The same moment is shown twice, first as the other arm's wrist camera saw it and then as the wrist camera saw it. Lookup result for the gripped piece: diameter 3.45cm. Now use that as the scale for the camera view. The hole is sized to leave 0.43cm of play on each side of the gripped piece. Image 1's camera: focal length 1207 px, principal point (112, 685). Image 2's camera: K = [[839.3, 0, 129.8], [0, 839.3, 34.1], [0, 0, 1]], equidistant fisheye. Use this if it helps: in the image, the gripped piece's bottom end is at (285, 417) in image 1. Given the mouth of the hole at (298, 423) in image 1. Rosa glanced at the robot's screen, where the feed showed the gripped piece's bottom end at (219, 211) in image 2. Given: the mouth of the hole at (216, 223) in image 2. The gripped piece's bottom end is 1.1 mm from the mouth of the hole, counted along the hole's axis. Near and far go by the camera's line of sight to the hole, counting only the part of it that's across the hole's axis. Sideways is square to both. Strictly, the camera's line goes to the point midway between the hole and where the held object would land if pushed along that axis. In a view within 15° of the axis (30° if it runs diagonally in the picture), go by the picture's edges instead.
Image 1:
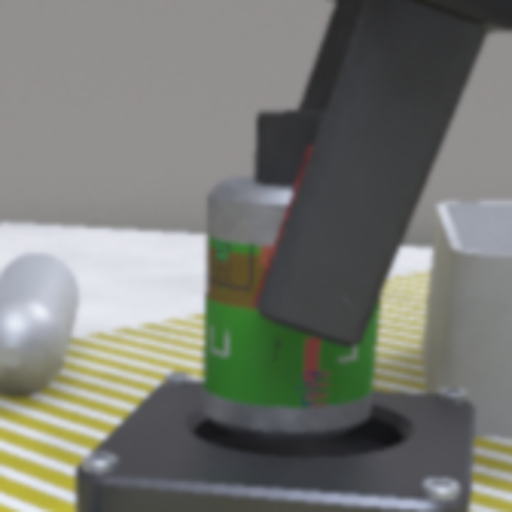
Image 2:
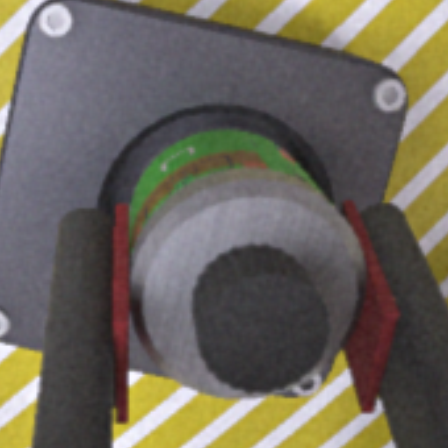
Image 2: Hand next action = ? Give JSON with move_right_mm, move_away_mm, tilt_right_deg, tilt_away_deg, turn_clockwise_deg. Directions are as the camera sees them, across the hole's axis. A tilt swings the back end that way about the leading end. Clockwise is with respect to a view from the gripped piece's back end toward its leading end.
{"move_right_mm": -1.2, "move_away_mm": 2.5, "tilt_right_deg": 0, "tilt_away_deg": 0, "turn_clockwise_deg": 0}
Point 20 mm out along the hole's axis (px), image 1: (304, 324)
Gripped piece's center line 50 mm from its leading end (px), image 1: (301, 155)
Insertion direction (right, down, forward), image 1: [0.01, 0.88, 0.47]
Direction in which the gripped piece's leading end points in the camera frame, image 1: [0.01, 0.88, 0.47]
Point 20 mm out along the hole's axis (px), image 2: (228, 257)
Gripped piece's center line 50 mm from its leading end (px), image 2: (256, 313)
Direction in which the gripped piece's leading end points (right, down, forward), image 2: [0.00, -0.07, 1.00]
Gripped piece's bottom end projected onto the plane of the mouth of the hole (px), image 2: (218, 209)
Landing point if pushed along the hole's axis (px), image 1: (284, 423)
